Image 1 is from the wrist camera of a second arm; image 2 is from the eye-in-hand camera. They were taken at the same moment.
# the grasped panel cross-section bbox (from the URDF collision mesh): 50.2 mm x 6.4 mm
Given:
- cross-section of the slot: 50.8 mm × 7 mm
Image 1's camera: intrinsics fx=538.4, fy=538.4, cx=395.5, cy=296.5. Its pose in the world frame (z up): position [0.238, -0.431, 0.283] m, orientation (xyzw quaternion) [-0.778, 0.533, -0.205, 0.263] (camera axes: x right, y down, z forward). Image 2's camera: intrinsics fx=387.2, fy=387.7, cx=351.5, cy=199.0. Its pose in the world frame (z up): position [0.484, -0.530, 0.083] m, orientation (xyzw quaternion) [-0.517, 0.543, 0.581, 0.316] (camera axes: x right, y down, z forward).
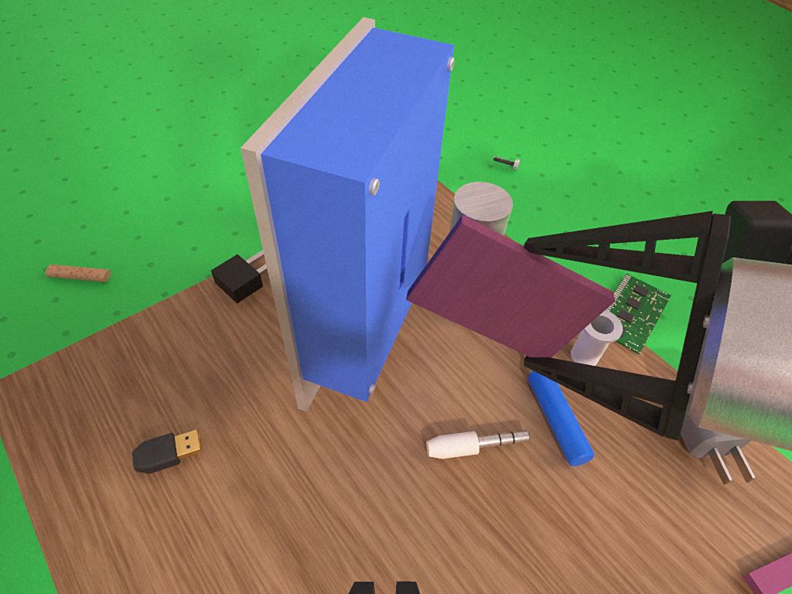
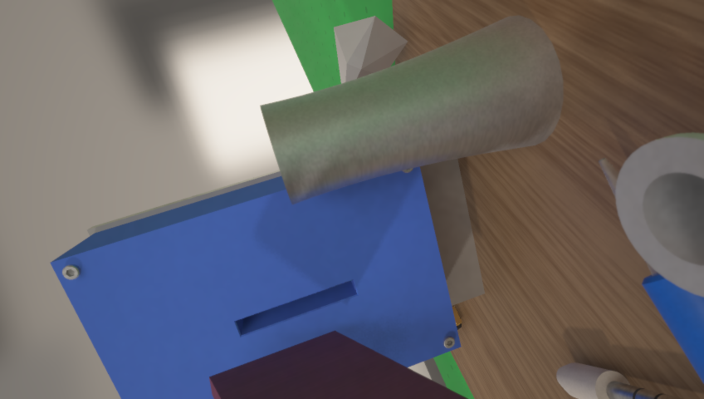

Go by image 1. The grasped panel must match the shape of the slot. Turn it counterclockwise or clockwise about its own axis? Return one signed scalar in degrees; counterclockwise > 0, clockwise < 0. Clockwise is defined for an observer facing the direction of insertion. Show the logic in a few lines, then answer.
Across its tip, its midline runs from [406, 295] to [461, 218]
Matched to the slot, that would run from [408, 288] to [460, 226]
So it's rolled about 11° clockwise
=> 11
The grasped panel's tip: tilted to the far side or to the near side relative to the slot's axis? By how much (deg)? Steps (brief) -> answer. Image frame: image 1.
If it were straight, the grasped panel would be seen about 82° from end-on
It's seen about 104° from end-on
Its rear end leans 104 - 82 = 22° to the far side, so its tip points to the near side
=> Near side, 22°
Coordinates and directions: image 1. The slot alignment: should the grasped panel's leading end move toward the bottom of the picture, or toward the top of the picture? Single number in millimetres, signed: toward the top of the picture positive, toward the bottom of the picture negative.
-0.8
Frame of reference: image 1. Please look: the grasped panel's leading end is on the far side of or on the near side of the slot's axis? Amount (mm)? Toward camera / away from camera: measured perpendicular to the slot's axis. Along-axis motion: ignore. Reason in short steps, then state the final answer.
Image 1: tip at [432, 259], slot at [404, 253]
Image 2: tip at [278, 359], slot at [297, 307]
Let g be the gap along the axis, d the offset away from image 1's camera, and s the offset downward in image 1
s ≈ -0.8 mm
In image 1 it looks 12.7 mm out along the axis: 0.98 g + 0.2 d = 12.7
In image 2 it looks 17.7 mm out along the axis: 0.47 g - 0.71 d + 0.53 s = 17.7
Solving: g = 16.0 mm, d = -14.9 mm
=> Near side, 14.9 mm
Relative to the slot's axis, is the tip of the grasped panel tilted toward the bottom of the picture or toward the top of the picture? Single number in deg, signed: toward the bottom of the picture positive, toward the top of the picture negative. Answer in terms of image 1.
-9
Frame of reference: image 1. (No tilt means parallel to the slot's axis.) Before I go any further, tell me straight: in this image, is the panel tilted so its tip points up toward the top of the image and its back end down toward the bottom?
Yes
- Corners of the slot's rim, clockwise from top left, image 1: [409, 208], [404, 282], [399, 292], [404, 218]
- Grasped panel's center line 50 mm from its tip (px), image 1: [527, 305]
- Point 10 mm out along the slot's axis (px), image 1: [424, 259]
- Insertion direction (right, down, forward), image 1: [-0.94, -0.29, 0.19]
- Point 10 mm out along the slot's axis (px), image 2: [299, 319]
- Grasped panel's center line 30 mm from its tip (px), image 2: [310, 388]
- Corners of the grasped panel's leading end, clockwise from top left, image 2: [208, 376], [334, 330], [337, 345], [212, 394]
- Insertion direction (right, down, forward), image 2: [-0.19, -0.21, 0.96]
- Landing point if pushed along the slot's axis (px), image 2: [278, 336]
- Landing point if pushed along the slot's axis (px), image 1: [398, 249]
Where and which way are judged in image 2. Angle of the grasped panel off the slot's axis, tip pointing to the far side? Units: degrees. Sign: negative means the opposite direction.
14
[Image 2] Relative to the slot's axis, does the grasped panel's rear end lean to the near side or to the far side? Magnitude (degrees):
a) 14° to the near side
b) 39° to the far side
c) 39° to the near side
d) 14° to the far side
a
